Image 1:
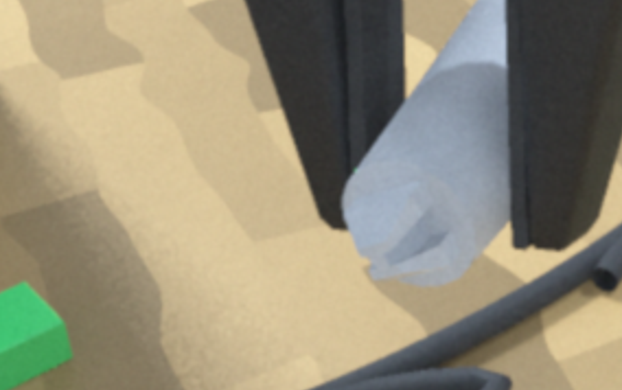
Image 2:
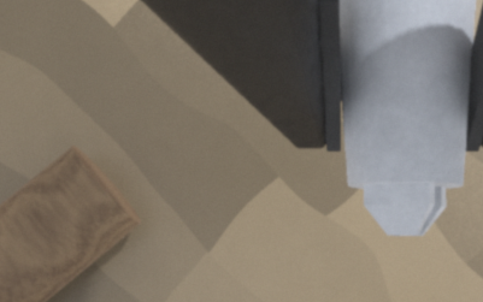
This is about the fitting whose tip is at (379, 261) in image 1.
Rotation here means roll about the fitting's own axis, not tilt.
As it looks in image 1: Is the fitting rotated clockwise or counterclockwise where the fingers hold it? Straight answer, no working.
counterclockwise

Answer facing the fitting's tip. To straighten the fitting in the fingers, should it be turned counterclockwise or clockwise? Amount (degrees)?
clockwise, 19.4°
